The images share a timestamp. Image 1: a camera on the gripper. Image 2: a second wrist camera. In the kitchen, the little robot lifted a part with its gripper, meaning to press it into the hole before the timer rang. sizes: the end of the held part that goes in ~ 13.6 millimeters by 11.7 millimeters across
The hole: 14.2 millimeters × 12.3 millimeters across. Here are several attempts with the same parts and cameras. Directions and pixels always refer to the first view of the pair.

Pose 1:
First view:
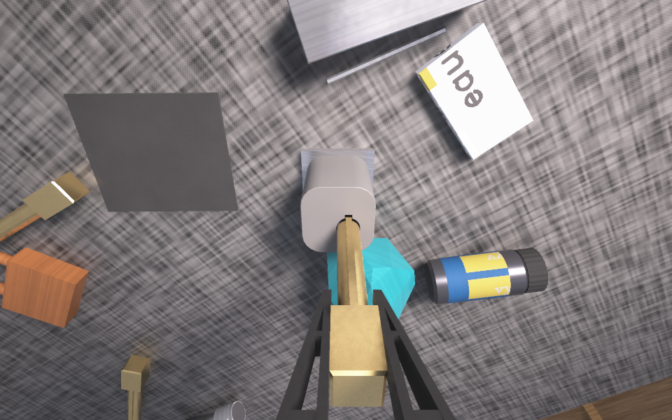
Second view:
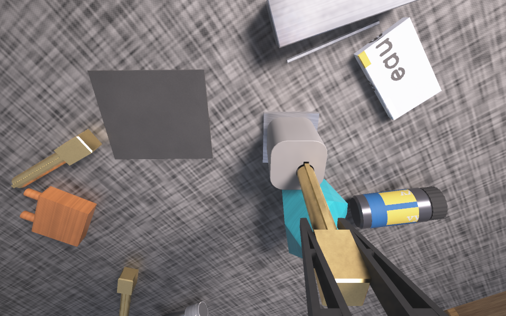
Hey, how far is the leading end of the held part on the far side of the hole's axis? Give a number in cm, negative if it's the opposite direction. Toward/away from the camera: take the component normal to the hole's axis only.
0.00
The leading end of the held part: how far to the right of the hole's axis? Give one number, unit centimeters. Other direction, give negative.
0.00
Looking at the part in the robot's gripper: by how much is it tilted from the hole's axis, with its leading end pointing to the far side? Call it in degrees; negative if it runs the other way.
0
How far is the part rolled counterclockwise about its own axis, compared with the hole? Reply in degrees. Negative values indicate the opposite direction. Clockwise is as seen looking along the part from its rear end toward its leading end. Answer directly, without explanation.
0
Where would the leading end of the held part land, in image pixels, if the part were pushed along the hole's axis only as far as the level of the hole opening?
(348, 228)
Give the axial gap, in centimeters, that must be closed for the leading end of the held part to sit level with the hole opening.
0.11 cm

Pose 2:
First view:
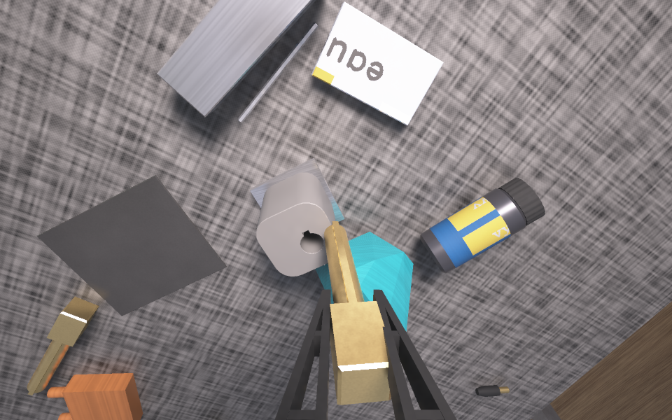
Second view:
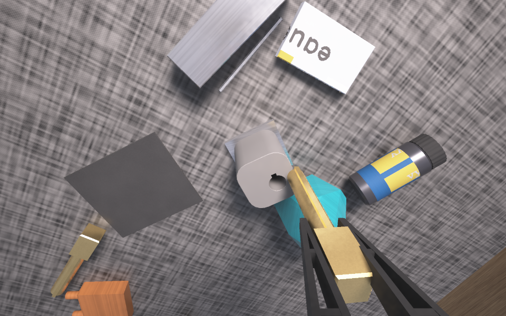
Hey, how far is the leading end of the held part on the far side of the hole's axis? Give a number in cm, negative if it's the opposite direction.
-0.41
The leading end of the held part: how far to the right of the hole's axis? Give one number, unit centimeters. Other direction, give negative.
+1.26
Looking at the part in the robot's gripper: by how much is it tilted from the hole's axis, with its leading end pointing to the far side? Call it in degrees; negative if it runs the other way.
0
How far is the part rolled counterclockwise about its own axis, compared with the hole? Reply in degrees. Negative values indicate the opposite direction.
-25
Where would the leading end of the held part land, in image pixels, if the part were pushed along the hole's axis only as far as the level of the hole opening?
(334, 233)
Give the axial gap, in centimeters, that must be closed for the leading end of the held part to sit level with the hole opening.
0.02 cm

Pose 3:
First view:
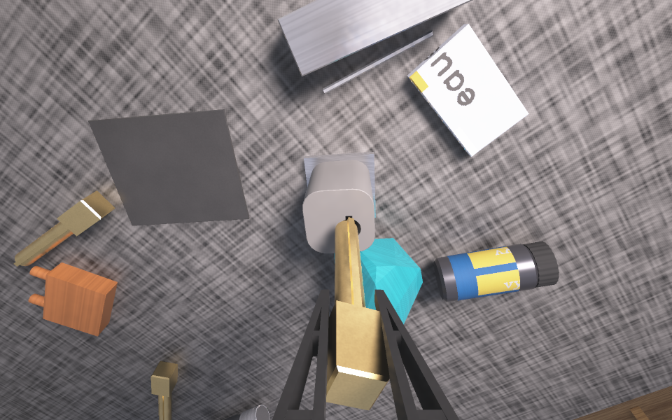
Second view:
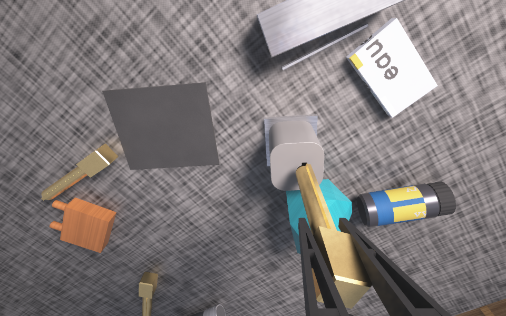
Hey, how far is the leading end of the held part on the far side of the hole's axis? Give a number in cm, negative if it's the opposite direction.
-0.43
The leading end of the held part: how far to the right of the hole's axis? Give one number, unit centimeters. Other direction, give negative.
-0.17
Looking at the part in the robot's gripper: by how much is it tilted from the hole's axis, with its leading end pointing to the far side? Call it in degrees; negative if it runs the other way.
-1
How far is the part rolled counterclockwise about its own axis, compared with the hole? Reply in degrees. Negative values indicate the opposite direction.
-23
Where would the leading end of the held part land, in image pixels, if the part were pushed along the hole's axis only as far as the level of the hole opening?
(346, 222)
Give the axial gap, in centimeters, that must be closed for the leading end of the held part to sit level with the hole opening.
0.75 cm

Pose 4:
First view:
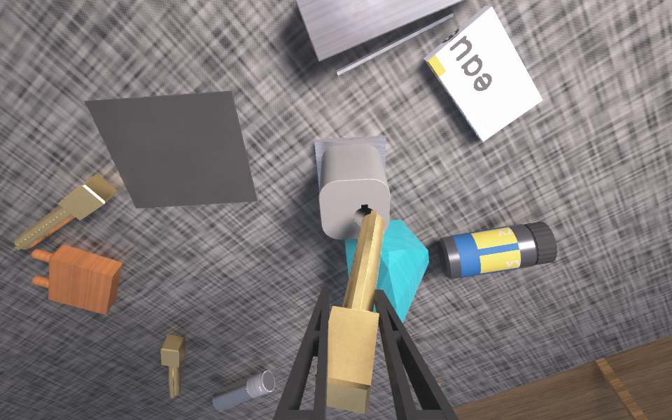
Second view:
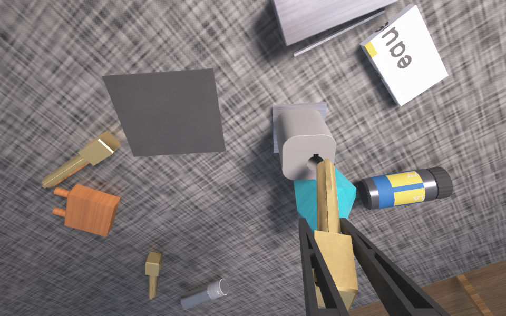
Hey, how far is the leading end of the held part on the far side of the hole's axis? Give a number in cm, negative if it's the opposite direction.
-0.57
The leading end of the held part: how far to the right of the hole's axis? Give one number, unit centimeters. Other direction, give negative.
+0.42
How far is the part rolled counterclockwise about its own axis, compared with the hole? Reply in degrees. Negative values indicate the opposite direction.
-3
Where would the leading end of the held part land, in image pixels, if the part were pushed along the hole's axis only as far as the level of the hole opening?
(371, 207)
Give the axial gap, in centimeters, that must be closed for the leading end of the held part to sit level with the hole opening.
1.37 cm

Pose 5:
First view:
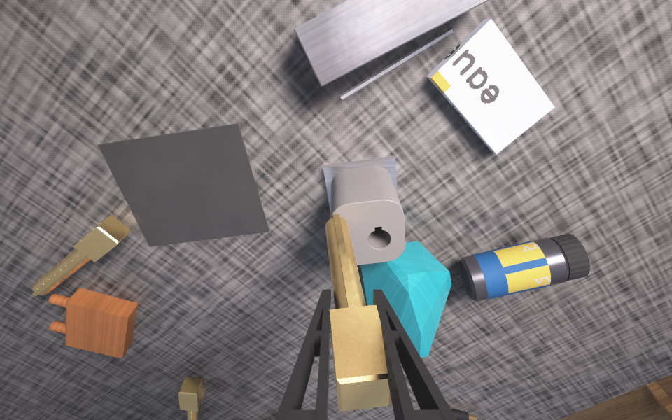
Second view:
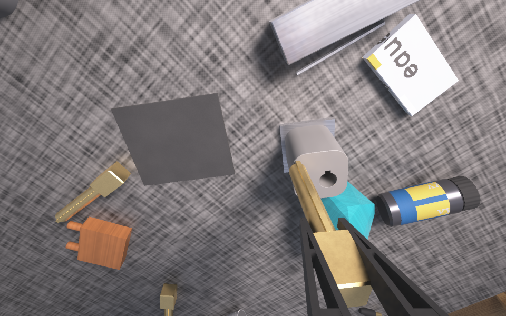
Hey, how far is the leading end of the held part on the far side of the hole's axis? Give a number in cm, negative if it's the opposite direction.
-1.19
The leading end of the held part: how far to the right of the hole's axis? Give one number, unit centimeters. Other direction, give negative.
-2.15
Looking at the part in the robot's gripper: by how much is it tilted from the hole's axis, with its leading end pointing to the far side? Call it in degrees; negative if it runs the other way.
-3
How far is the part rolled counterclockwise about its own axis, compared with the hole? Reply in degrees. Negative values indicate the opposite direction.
-6
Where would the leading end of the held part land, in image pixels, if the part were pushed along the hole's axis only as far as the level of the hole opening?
(336, 225)
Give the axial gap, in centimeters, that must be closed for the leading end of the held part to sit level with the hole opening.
0.07 cm

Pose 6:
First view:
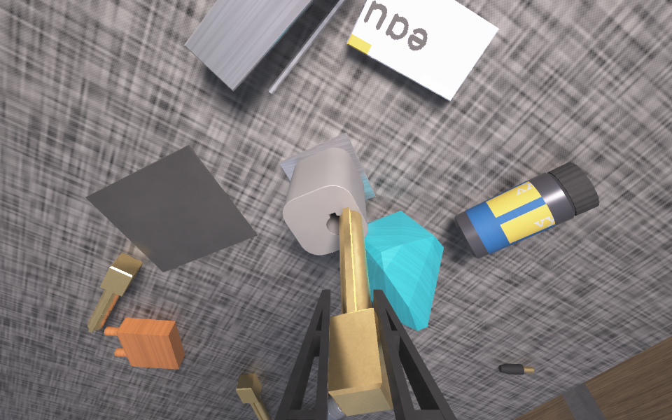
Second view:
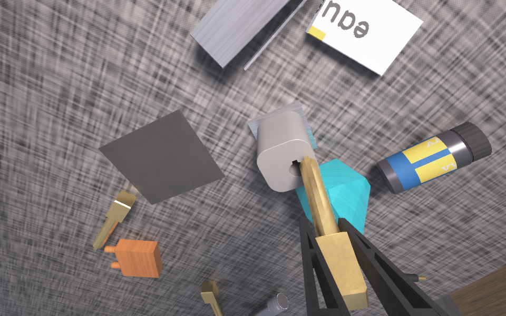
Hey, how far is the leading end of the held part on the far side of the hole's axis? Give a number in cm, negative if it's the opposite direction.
-0.47
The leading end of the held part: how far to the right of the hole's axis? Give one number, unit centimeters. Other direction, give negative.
+0.62
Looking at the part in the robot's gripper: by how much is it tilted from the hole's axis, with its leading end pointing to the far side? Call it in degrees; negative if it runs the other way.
-3
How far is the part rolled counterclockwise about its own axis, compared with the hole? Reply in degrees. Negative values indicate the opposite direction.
-7
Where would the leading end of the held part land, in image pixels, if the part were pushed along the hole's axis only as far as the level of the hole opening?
(350, 217)
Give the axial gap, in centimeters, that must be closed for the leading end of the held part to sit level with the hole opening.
0.05 cm
